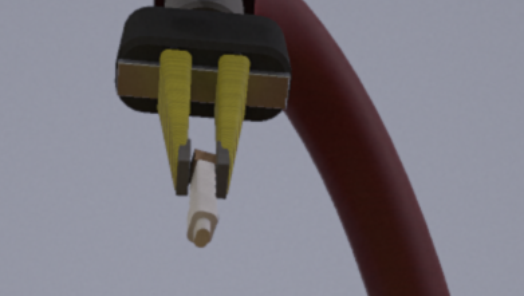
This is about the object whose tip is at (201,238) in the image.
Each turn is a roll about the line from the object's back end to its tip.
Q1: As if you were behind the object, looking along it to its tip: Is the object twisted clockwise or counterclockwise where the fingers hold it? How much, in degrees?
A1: 11 deg counterclockwise
